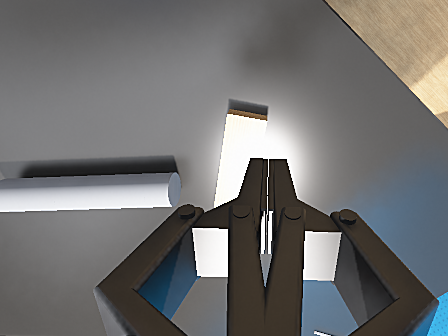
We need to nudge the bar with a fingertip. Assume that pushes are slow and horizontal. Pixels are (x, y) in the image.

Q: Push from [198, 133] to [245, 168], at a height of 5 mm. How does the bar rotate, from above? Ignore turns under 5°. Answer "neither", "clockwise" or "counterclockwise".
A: clockwise
